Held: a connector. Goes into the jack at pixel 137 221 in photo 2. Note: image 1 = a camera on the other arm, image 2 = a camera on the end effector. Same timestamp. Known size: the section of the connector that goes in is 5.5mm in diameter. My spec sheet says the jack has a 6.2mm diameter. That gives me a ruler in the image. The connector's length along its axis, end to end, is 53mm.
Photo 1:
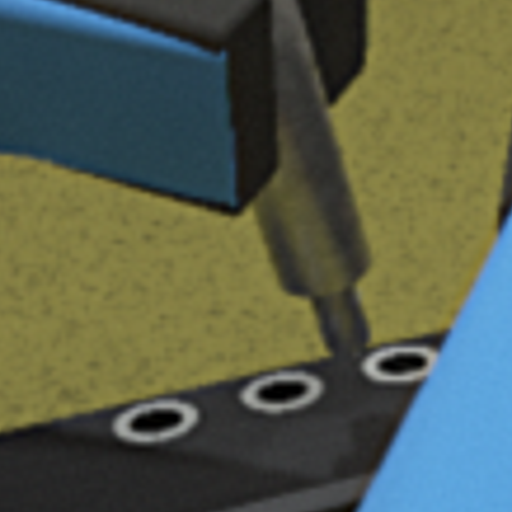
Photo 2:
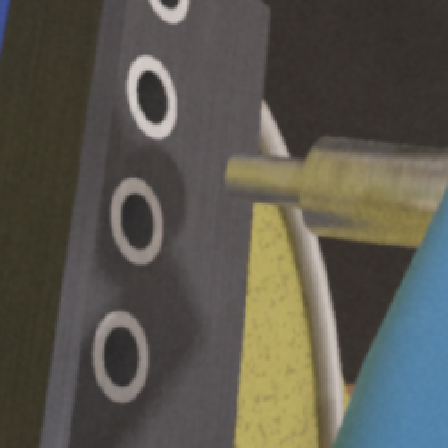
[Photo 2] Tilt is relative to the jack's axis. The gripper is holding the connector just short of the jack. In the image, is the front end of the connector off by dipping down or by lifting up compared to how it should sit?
up

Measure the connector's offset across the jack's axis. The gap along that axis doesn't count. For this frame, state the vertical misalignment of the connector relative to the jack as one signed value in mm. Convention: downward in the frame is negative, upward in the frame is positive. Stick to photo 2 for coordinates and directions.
+3.5 mm

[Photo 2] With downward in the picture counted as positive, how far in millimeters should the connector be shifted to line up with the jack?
+3.5 mm

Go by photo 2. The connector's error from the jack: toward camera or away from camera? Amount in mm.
Away from camera, 8.7 mm.

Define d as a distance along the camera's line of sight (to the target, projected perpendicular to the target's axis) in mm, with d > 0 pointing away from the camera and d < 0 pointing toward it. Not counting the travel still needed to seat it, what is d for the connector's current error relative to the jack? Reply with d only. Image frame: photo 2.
8.7
